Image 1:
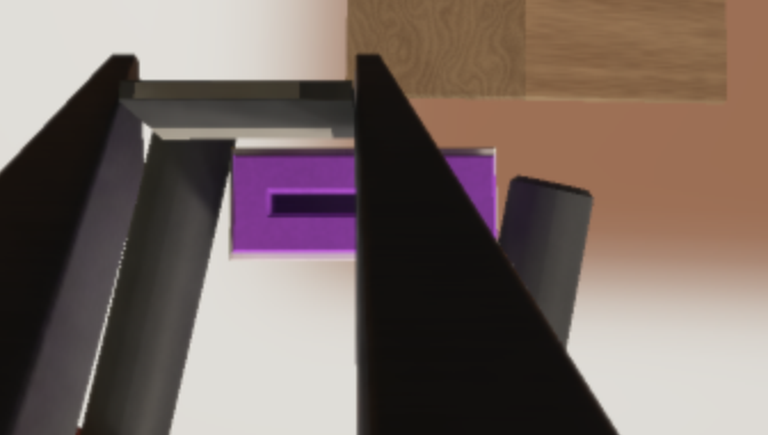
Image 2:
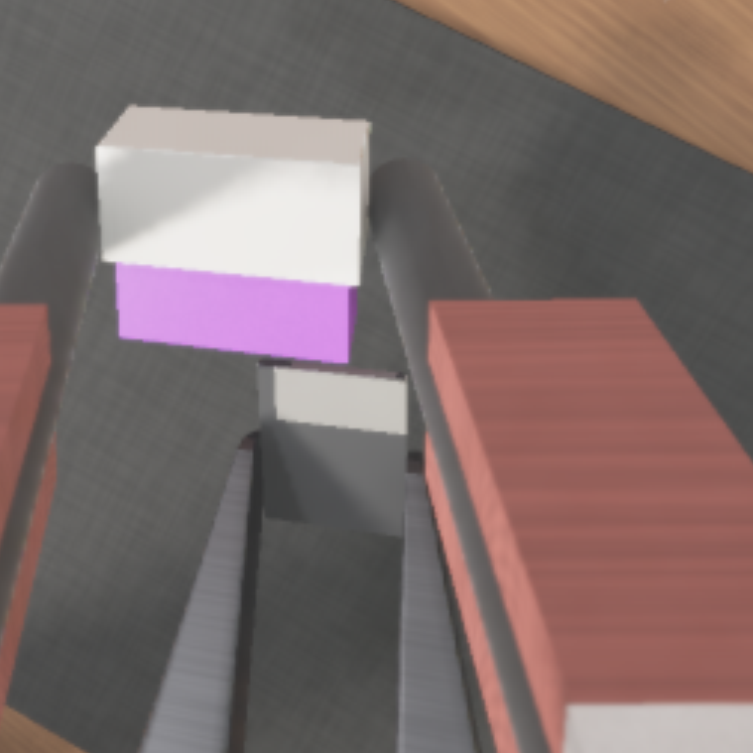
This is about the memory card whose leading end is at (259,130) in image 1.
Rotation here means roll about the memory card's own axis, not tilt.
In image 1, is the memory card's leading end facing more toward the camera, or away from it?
Away
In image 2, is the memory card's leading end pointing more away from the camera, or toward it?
Toward
